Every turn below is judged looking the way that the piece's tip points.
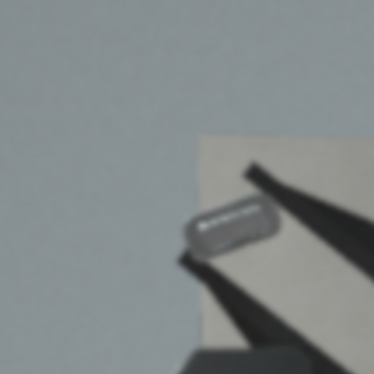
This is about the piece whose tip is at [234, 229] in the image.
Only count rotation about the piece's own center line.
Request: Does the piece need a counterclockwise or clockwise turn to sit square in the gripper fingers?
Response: Clockwise
